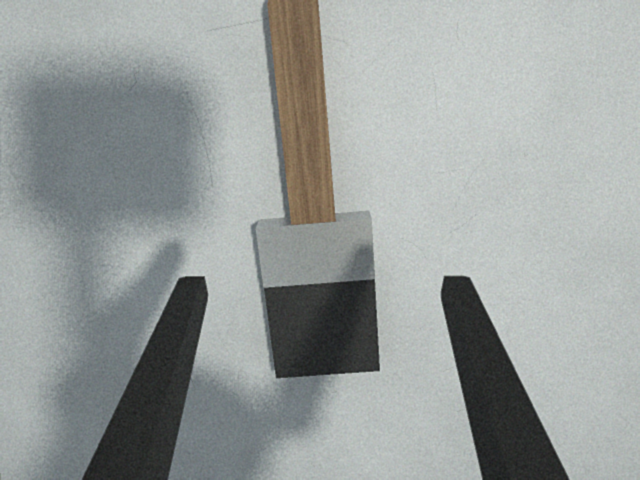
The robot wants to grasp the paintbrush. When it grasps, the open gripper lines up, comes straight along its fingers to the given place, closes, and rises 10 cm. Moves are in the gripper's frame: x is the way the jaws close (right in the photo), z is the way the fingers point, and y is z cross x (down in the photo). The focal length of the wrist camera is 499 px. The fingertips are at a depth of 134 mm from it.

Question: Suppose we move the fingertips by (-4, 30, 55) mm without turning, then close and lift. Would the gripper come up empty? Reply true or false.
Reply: true

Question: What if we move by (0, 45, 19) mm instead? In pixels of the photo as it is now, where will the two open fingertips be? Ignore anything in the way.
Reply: (235, 341) and (413, 341)

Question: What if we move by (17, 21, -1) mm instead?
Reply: (275, 339) and (491, 339)

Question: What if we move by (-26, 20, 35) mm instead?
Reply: (158, 256) and (339, 256)
